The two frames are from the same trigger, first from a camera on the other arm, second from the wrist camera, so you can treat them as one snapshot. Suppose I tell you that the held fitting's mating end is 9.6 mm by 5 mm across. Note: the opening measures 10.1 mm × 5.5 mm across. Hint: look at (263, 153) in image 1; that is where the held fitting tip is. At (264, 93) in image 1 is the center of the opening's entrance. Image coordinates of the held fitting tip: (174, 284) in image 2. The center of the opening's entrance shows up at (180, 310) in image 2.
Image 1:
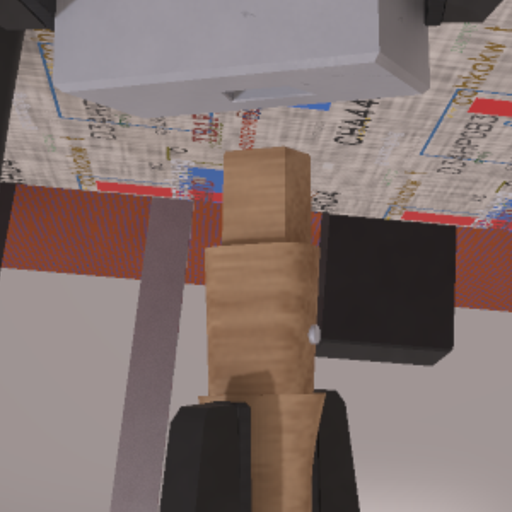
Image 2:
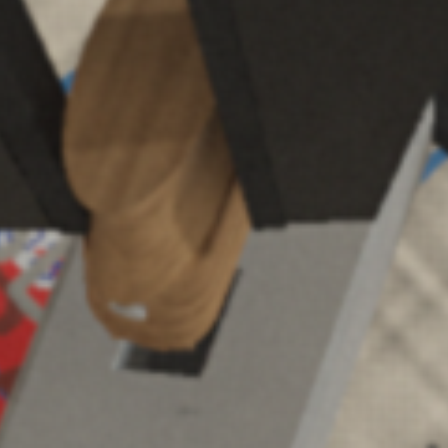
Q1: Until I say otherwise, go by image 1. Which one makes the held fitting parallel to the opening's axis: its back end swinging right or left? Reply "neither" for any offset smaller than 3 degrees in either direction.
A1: neither
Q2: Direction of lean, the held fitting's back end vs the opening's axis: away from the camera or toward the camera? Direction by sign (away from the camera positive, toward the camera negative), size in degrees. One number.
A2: -4
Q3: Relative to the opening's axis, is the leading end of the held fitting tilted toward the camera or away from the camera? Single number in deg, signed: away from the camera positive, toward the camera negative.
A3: 4
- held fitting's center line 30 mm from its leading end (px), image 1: (260, 431)
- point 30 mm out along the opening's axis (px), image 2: (137, 181)
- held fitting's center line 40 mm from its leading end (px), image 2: (156, 108)
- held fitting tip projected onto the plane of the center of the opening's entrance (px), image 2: (182, 309)
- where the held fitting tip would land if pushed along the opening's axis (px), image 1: (262, 93)
